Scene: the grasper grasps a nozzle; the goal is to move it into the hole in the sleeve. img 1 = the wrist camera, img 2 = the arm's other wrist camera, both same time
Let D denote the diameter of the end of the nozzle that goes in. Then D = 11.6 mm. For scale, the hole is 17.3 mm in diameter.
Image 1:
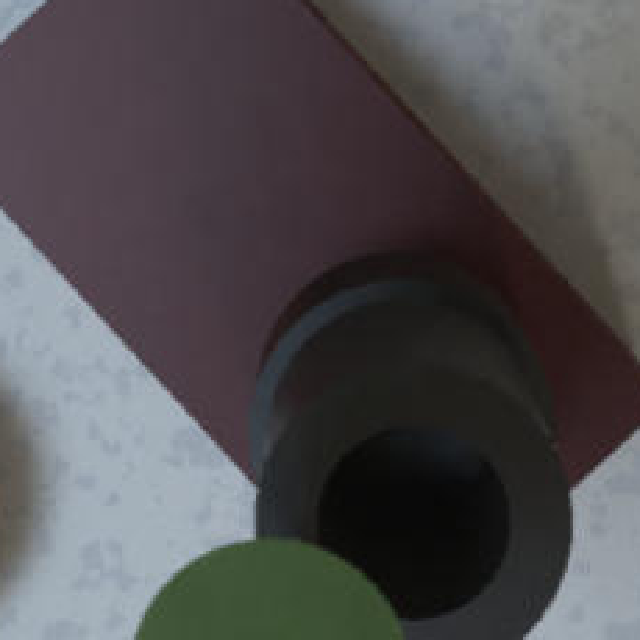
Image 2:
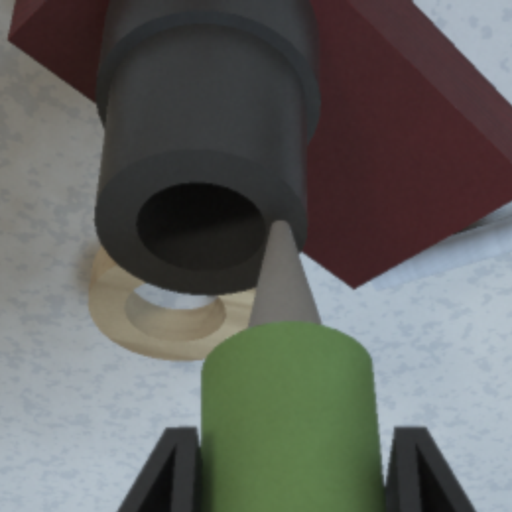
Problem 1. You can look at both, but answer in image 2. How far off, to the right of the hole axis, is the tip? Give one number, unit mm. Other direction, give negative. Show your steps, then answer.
Tip at (280, 226), hole at (201, 229)
Gap along the axis ≈ 1.4 mm
Pushed straight in, it lands at (280, 218)
Its miss has a component of 78.7 px to the right
Scale that way ≈ 7.56 px/mm
Offset = 78.7 / 7.56 = 10.4 mm
=> 10.4
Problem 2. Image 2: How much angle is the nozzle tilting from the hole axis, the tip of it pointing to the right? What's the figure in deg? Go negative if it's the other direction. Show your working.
Tip at (280, 226)
30 mm back along its center line: (289, 424)
If it were straight, that would be at (278, 422)
The difference has a component of 10.9 px to the right
At about 8.6 px/mm, that's 10.9 / 8.6 = 1.3 mm
Its tail end leans asin(1.3 / 30) = 2° that way, so its tip points to the left
=> -2
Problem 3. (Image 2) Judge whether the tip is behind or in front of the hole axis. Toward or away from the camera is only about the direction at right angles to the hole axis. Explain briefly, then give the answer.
Image 2: tip at (280, 226), hole at (201, 229)
Image 1: tip at (294, 550), hole at (413, 522)
Let g be the gap along the axis, d the offset away from image 2's camera, and s the offset to the right in image 2
s ≈ 10.4 mm
In image 2 it looks -1.1 mm out along the axis: 0.75 g + 0.67 d - 0.03 s = -1.1
In image 1 it looks 1.1 mm out along the axis: 0.38 g - 0.91 d - 0.18 s = 1.1
Solving: g = 1.4 mm, d = -2.7 mm
=> In front
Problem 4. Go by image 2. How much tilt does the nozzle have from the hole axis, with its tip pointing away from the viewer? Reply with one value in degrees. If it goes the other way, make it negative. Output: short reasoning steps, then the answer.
Tip at (280, 226)
30 mm back along its center line: (289, 424)
If it were straight, that would be at (278, 422)
The difference has a component of 1.2 px away from the viewer
At about 4.49 px/mm, that's 1.2 / 4.49 = 0.3 mm
Its tail end leans asin(0.3 / 30) = 1° that way, so its tip points toward the viewer
=> -1
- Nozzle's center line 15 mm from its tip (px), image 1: (279, 630)
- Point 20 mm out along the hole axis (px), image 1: (427, 630)
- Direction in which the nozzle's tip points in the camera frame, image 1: [0.04, 0.01, 1.00]
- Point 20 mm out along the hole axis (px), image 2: (193, 352)
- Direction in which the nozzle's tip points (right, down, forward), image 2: [-0.02, -0.87, 0.49]
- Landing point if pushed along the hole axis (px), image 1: (294, 544)
